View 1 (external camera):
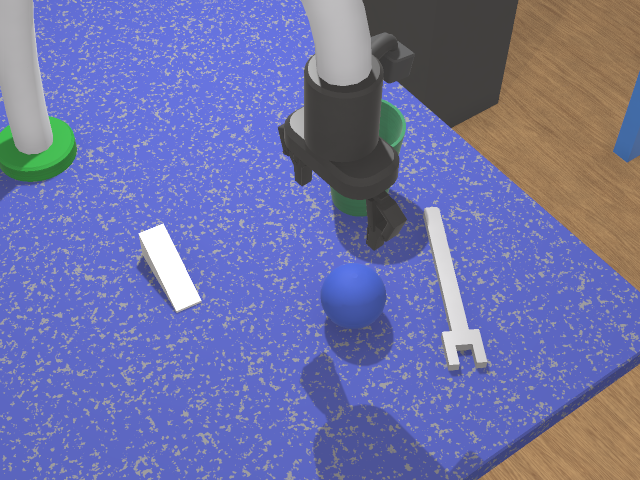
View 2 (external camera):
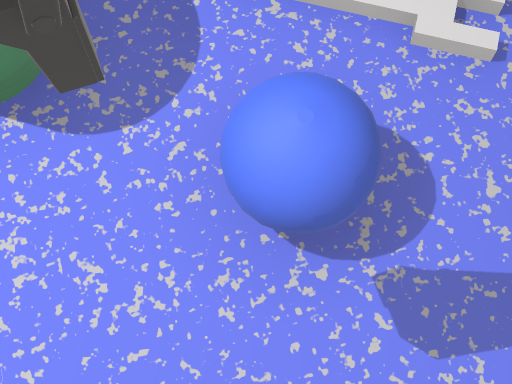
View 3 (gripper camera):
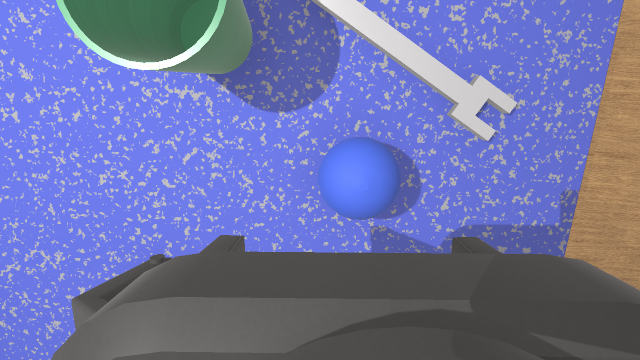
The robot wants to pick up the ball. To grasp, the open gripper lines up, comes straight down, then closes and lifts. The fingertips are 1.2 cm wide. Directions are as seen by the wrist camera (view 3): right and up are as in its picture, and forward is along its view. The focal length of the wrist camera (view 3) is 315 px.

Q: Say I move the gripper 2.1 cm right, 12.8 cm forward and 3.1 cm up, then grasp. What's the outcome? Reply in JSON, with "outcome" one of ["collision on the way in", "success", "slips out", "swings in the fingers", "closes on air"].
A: {"outcome": "success"}

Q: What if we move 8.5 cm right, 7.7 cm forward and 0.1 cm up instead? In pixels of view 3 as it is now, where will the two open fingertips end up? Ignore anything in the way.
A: (398, 222) and (530, 223)

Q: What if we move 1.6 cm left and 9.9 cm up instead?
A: (207, 16) and (413, 16)
